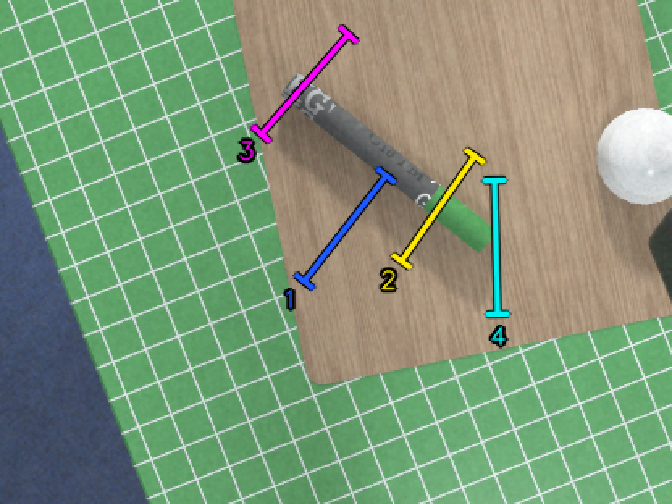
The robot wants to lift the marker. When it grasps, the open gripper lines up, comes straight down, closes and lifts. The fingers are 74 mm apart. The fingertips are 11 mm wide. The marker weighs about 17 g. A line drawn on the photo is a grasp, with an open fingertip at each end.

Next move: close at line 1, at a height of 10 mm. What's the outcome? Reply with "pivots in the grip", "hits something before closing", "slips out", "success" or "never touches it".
hits something before closing
